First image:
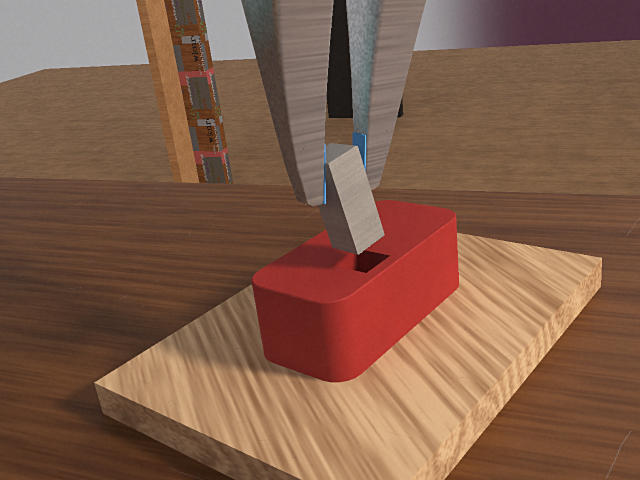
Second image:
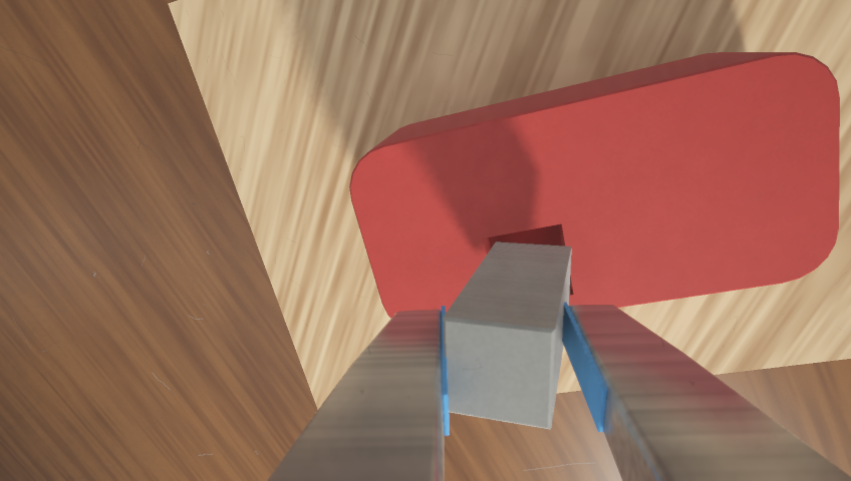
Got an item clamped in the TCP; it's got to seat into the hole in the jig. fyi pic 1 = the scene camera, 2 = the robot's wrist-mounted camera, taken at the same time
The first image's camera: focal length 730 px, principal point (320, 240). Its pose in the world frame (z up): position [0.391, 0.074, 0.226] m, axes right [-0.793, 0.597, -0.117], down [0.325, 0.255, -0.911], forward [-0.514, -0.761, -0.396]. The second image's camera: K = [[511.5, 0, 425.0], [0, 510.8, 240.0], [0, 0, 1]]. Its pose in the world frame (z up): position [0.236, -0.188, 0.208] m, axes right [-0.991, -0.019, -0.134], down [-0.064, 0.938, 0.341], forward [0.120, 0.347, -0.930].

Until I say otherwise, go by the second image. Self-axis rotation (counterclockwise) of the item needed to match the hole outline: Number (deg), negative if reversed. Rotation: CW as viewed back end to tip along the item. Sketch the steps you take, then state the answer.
Across its tip, its midline runs from (497, 275) to (567, 281)
Matched to the hole, that would run from (498, 282) to (567, 274)
So it's rolled about 11° clockwise
=> 11
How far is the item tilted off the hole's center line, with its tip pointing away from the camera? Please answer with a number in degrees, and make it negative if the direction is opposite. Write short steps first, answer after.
Tip at (532, 278)
30 mm back along its center line: (508, 341)
If it were straight, that would be at (543, 355)
The difference has a component of 15.7 px closer to the camera
At about 5.46 px/mm, that's 15.7 / 5.46 = 2.9 mm
Its back end leans asin(2.9 / 30) = 6° that way, so its tip points farther from the camera
=> 6
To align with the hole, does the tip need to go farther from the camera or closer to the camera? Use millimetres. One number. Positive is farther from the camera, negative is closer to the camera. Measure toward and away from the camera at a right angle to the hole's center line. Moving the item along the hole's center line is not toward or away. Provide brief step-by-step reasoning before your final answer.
The second image: tip at (532, 278), hole at (528, 266)
The first image: tip at (358, 242), hole at (360, 260)
Let g be the gap along the axis, d the offset away from the second image's camera, and s the offset to the right in the second image
s ≈ 0.4 mm
In the second image it looks 2.6 mm out along the axis: 0.39 g + 0.92 d = 2.6
In the first image it looks 7.4 mm out along the axis: 0.9 g - 0.28 d + 0.33 s = 7.4
Solving: g = 7.9 mm, d = -0.5 mm
=> 0.5
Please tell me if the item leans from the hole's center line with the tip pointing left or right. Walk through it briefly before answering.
Tip at (532, 278)
30 mm back along its center line: (508, 341)
If it were straight, that would be at (543, 355)
The difference has a component of 32.3 px left
At about 6.35 px/mm, that's 32.3 / 6.35 = 5.1 mm
Its back end leans asin(5.1 / 30) = 10° that way, so its tip points right
=> Right
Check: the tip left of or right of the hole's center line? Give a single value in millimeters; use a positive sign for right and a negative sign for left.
0.4
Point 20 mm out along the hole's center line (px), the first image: (356, 215)
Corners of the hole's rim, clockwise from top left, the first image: (331, 265), (355, 248), (390, 255), (366, 273)
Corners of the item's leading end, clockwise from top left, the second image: (498, 243), (569, 247), (566, 313), (497, 307)
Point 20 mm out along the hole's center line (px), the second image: (534, 307)
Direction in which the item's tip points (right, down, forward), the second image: [0.32, -0.27, 0.91]
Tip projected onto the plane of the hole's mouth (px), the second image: (530, 264)
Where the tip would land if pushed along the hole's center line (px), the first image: (360, 259)
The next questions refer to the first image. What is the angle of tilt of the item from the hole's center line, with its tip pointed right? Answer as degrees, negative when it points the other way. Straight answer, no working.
11
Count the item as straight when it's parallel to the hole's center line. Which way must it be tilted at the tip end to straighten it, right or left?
left
